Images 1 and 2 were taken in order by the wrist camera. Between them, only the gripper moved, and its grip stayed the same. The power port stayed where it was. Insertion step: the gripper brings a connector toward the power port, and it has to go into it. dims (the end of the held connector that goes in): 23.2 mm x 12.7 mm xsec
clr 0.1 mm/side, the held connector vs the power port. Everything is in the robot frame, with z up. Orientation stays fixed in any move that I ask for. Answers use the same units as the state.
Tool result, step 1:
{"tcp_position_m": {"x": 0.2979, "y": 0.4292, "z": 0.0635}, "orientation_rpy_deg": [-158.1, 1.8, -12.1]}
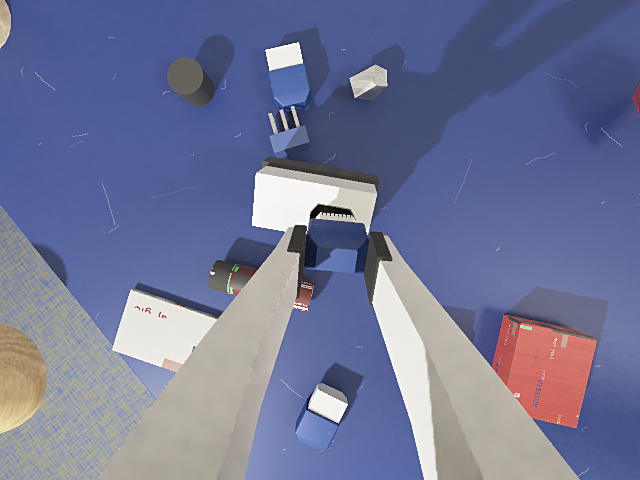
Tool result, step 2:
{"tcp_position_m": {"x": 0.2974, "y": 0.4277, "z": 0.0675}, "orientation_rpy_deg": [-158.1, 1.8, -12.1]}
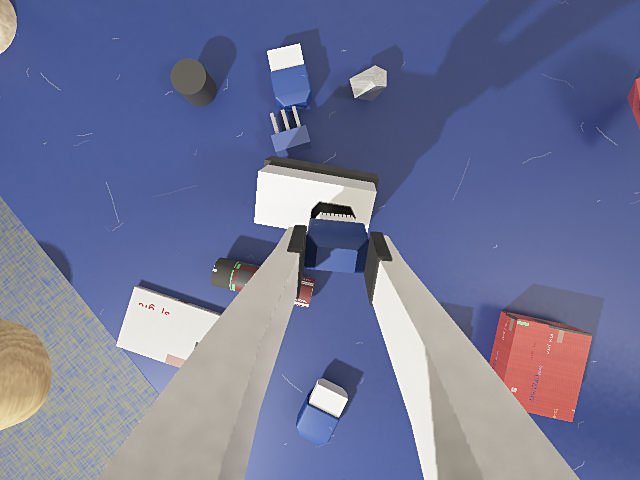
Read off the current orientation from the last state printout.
[-158.1, 1.8, -12.1]

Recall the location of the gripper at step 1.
{"x": 0.2979, "y": 0.4292, "z": 0.0635}
